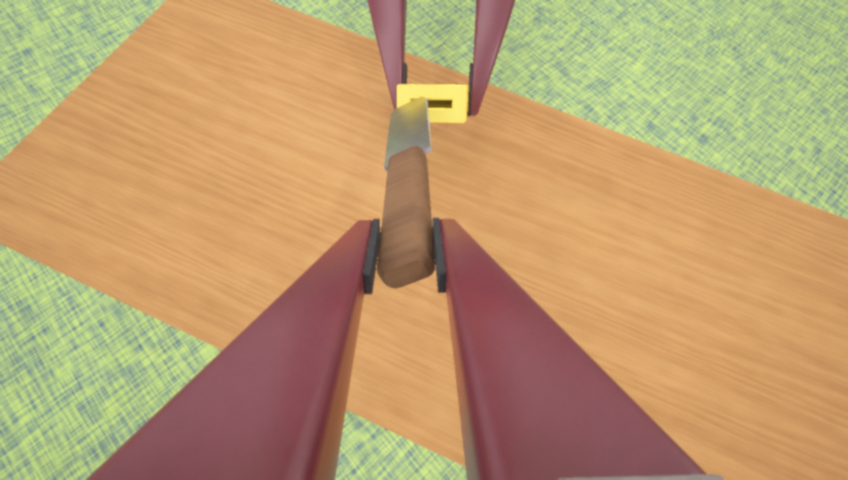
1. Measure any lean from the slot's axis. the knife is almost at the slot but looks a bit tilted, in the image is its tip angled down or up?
its tip is angled up.
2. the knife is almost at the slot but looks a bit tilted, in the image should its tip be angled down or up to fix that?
its tip should be angled down.
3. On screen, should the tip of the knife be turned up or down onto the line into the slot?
down
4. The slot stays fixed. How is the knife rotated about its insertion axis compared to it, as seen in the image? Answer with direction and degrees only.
counterclockwise 25 degrees
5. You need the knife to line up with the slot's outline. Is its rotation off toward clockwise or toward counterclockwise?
It's off toward counterclockwise.
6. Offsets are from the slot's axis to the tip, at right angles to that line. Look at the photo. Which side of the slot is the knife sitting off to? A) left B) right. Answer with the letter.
A
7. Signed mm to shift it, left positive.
-12.0 mm
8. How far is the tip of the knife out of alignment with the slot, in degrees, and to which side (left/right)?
8 degrees, left
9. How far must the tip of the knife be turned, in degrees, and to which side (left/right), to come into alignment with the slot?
8 degrees, right
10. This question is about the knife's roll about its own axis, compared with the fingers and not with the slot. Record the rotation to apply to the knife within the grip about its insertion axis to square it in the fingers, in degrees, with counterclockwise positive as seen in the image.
-25°
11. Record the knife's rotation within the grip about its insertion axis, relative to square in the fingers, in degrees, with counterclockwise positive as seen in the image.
+25°
